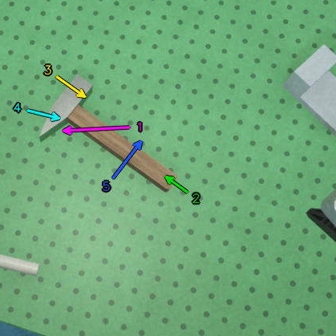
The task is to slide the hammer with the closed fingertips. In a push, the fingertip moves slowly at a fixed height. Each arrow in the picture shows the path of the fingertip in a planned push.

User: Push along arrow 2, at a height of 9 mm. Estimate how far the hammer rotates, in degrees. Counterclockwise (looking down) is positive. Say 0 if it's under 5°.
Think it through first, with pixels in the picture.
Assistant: The push goes from [186, 191] to [166, 177].
In the picture, it goes mostly left.
The center of mass is at [72, 109].
The push's line passes through the center of mass.
Pushing left, through the center of mass, slides it with almost no turn.
Answer: 0
